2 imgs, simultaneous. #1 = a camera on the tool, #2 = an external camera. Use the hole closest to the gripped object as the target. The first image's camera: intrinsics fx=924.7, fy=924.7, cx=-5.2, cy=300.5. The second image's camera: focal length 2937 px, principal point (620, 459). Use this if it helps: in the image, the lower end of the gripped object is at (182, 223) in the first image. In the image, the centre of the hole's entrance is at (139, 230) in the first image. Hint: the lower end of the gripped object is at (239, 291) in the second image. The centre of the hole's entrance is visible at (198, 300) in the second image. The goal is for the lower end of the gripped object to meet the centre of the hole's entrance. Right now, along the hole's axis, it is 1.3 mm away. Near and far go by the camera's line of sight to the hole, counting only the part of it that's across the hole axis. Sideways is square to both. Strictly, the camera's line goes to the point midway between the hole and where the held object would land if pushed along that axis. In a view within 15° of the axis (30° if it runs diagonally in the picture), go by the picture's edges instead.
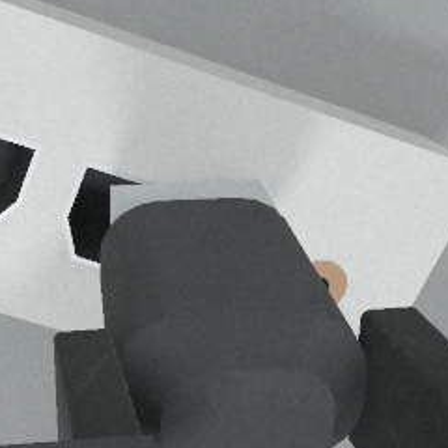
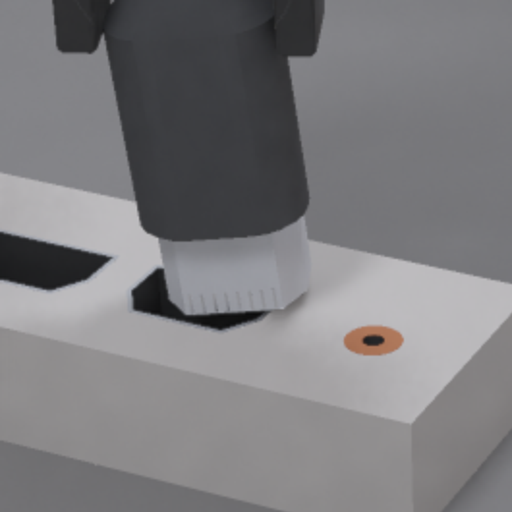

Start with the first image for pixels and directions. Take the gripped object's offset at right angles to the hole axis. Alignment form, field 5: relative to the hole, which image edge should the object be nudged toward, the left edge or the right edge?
Left edge

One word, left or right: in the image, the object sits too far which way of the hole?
right

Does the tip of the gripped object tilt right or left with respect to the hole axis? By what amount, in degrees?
right, 5.5°

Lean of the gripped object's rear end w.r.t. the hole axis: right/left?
left

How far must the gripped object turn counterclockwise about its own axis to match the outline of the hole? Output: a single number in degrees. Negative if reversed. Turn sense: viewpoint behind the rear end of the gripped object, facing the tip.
-22.4

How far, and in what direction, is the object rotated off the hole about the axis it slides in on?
22.4 degrees counterclockwise
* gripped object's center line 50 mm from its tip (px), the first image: (235, 387)
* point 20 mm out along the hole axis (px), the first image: (163, 279)
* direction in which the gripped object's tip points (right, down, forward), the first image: [0.06, -0.44, 0.90]
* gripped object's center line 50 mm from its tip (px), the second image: (191, 16)
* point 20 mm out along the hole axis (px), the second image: (191, 193)
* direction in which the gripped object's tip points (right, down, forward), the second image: [0.08, 0.83, 0.55]
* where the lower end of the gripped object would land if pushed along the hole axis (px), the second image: (239, 298)
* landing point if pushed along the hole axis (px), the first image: (181, 221)
